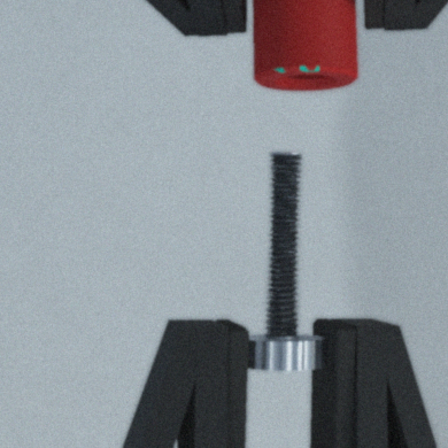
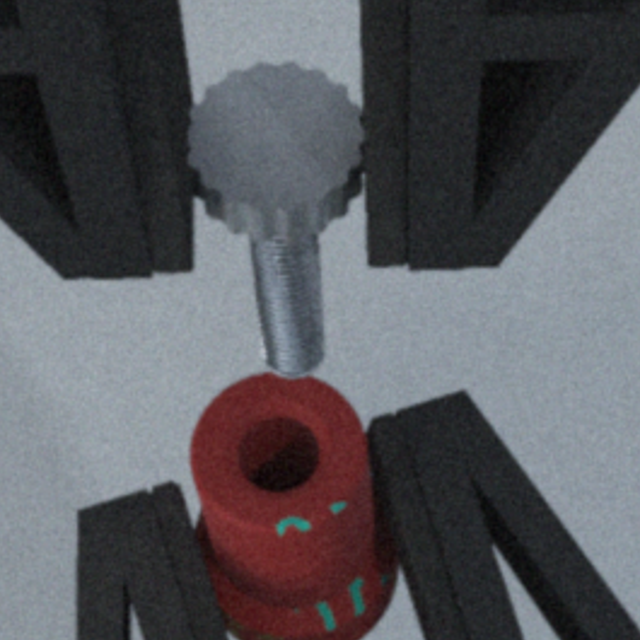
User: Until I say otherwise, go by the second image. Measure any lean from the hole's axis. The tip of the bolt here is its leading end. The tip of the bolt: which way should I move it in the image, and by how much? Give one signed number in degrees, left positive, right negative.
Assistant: -2°
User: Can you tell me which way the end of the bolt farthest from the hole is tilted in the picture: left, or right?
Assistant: Right
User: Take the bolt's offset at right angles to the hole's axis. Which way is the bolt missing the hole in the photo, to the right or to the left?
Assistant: It's missing it to the right.
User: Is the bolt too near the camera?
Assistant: No
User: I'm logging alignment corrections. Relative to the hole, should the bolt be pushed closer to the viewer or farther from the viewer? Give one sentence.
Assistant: It should be pushed closer to the viewer.
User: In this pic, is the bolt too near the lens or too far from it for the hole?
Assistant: Too far
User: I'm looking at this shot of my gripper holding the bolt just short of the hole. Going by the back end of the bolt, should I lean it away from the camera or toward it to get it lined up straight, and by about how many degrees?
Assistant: Toward the camera, 5°
